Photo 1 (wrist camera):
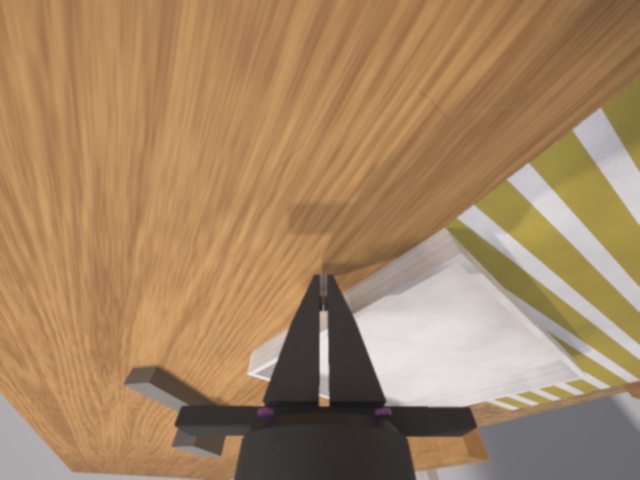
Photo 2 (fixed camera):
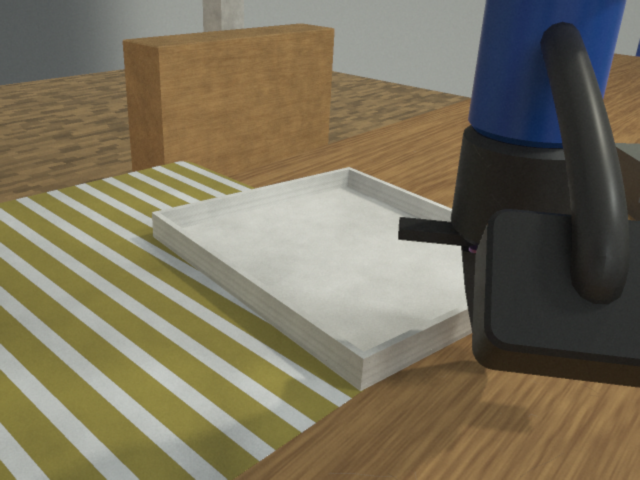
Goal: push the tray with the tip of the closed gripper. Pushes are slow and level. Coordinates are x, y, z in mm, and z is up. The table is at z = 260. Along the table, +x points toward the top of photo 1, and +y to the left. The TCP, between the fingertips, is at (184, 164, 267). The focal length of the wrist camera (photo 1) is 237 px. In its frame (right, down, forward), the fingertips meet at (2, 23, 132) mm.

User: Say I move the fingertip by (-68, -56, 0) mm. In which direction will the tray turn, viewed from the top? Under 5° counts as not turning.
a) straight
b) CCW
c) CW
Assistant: a

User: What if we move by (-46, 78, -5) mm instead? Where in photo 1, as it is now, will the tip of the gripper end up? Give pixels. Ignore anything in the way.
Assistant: (211, 317)
